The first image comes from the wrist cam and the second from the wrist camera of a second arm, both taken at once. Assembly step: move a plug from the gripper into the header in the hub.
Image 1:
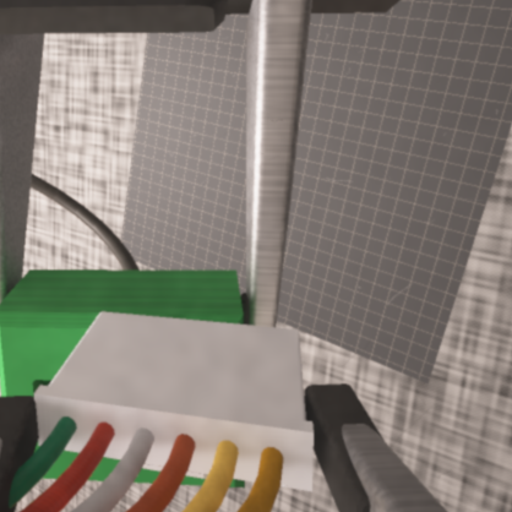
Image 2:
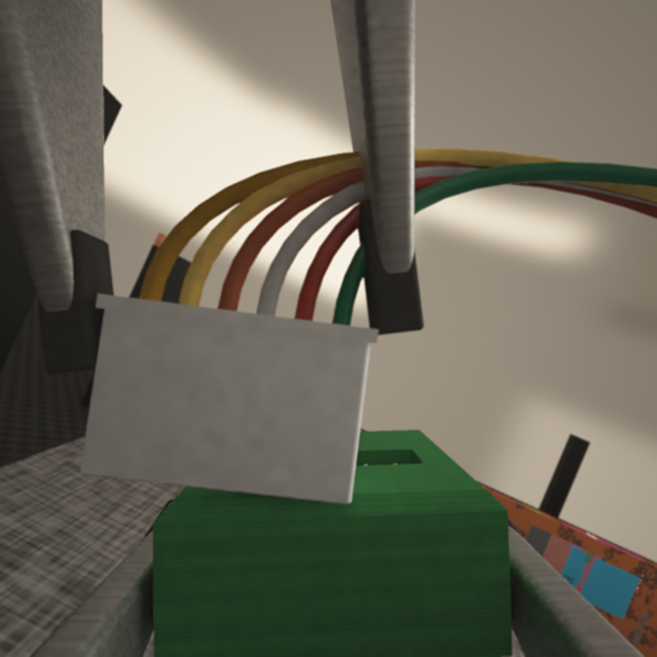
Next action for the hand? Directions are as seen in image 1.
Tilt the plug's tail end 8.2 deg right and 2.0 deg closer to the camera, pivoting on its leading end. Shift the plug 0.0121 m left and 0.0185 m farther from the camera. Then push it straight in.
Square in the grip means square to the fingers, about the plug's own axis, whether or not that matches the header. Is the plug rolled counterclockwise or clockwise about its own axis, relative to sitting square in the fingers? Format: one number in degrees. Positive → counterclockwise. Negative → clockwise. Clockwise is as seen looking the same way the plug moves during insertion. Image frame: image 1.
0.1
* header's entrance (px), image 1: x=124, y=400
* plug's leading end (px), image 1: x=195, y=339
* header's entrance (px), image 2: x=321, y=458
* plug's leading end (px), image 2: x=223, y=478
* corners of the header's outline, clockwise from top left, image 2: x=228, y=454, x=411, y=449, x=424, y=463, x=216, y=470
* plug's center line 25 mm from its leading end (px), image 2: x=245, y=318
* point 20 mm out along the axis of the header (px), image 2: x=319, y=359
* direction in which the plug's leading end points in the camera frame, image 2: [-0.13, 0.99, -0.04]
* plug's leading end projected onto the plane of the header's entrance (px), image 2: x=224, y=498
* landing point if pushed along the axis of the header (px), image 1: x=195, y=331
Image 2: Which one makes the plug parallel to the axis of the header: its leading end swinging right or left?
right
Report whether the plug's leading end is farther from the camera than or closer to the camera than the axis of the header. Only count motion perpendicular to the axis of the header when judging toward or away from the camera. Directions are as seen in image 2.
closer
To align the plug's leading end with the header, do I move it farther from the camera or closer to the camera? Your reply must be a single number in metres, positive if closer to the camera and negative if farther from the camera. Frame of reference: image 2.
-0.0144
